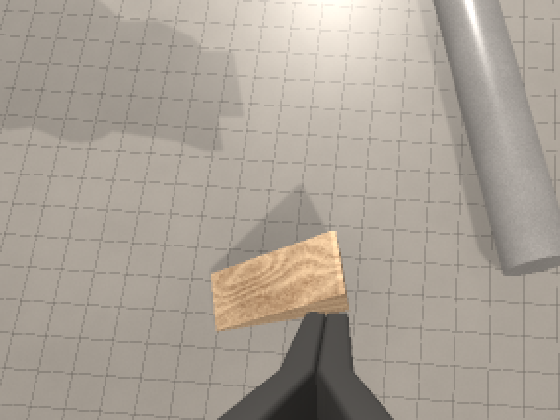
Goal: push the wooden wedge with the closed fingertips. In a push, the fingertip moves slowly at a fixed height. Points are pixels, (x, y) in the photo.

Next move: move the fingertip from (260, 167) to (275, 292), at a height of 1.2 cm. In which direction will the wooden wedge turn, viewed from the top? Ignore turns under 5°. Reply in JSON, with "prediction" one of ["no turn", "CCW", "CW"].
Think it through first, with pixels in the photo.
In the photo, it goes mostly down.
The center of mass is at (295, 283).
The push's line passes left of the center of mass.
Pushing down, left of the center of mass, turns it counterclockwise.
Answer: {"prediction": "CCW"}
